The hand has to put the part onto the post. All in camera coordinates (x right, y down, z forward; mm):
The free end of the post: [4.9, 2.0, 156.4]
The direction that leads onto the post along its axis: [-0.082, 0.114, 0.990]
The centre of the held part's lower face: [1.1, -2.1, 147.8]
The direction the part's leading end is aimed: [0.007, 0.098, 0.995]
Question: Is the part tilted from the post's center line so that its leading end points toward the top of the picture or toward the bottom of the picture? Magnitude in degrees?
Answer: Up, 0.9 degrees
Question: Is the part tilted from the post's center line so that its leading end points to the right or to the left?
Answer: Right
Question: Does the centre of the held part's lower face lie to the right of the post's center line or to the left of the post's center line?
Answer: Left
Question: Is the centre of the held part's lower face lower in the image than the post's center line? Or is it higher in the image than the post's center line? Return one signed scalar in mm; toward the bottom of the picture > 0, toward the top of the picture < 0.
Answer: -3
